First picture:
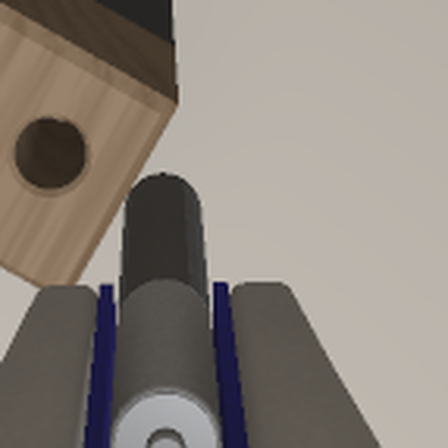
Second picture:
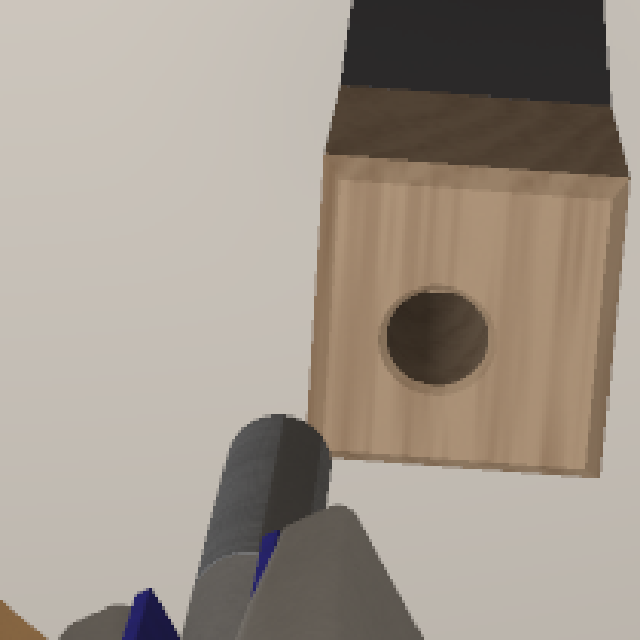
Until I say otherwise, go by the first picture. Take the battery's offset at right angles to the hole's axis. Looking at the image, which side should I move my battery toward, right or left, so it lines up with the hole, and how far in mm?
Left, 16.8 mm
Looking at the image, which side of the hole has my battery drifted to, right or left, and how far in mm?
Right, 16.8 mm
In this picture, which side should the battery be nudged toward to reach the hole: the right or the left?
It should be nudged toward the left.
